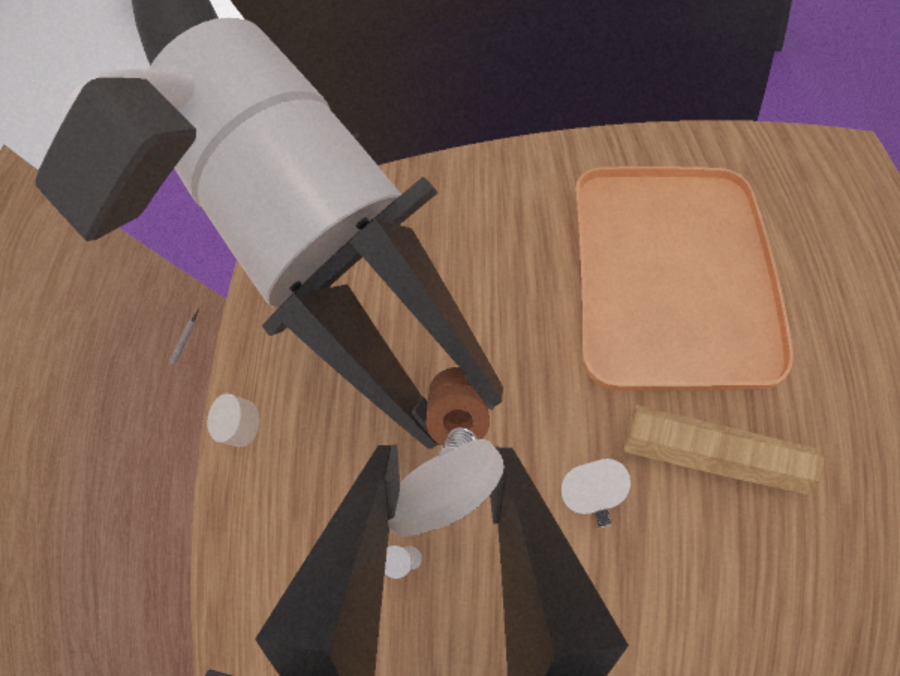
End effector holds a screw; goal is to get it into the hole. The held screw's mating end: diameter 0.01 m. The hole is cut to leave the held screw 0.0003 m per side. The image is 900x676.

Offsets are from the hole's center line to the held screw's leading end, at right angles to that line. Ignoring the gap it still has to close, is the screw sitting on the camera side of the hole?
Yes
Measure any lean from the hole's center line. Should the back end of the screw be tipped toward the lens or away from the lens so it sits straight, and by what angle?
Toward the lens, 2°
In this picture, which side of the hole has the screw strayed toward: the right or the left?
It has strayed toward the right.
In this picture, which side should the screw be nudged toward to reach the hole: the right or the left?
It should be nudged toward the left.
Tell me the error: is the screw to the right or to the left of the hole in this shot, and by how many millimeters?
To the right, 1.6 millimeters
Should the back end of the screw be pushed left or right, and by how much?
Right, 18°
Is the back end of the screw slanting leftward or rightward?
It slants leftward.
